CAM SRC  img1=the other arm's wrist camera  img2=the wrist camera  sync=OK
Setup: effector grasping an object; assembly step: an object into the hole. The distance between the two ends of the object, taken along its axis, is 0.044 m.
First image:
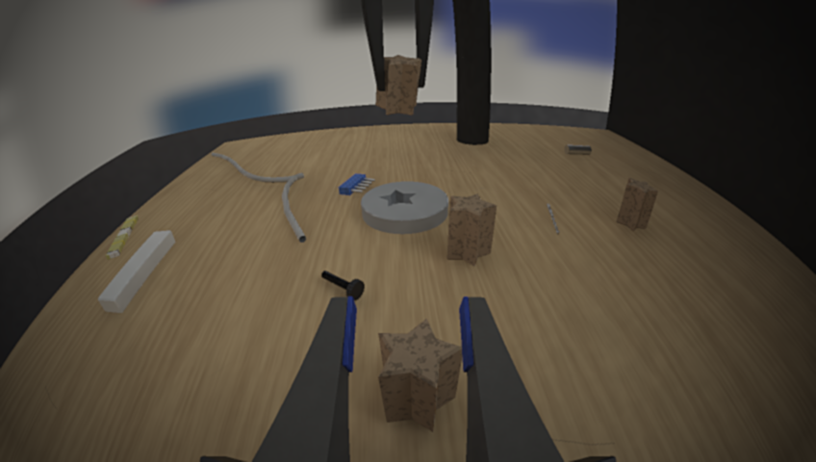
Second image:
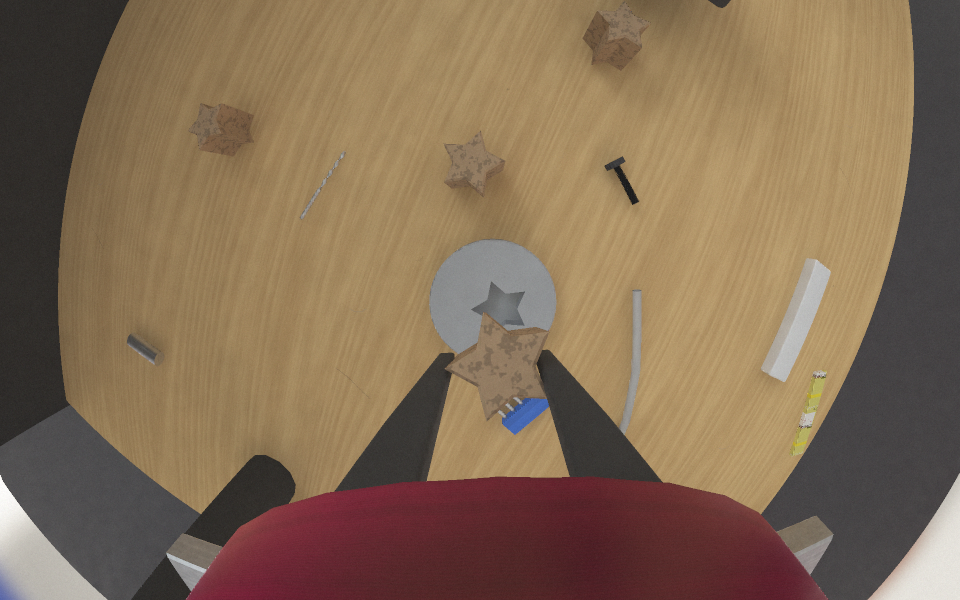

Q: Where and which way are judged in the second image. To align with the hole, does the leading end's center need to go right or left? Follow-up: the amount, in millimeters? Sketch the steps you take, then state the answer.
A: Leading end at x=500, y=353, hole at x=500, y=309
Gap along the axis ≈ 84.5 mm
Pushed straight in, it lands at x=497, y=308
Its miss has a component of 3.3 px left
Scale that way ≈ 1.55 px/mm
Offset = 3.3 / 1.55 = 2.1 mm
=> 2.1 mm right
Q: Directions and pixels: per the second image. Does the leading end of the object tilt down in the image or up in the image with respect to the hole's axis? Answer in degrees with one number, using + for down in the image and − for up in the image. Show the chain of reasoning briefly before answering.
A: Leading end at x=500, y=353
30 mm back along its center line: x=502, y=362
If it were straight, that would be at x=502, y=382
The difference has a component of 18.7 px up in the image
At about 2.59 px/mm, that's 18.7 / 2.59 = 7.2 mm
Its back end leans asin(7.2 / 30) = 14° that way, so its leading end points down in the image
=> 14
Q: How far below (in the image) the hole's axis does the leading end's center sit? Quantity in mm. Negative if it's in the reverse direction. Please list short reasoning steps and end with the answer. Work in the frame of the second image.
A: Leading end at x=500, y=353, hole at x=500, y=309
Gap along the axis ≈ 84.5 mm
Pushed straight in, it lands at x=497, y=308
Its miss has a component of 0.6 px up in the image
Scale that way ≈ 1.51 px/mm
Offset = 0.6 / 1.51 = 0.4 mm
=> -0.4
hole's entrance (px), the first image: x=398, y=197
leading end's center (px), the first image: x=396, y=108
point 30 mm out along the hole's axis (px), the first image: x=396, y=168
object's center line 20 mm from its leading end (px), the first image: x=398, y=86
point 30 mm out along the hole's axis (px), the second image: x=502, y=321
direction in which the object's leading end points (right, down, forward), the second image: [0.02, 0.04, 1.00]
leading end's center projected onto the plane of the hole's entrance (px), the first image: x=400, y=197
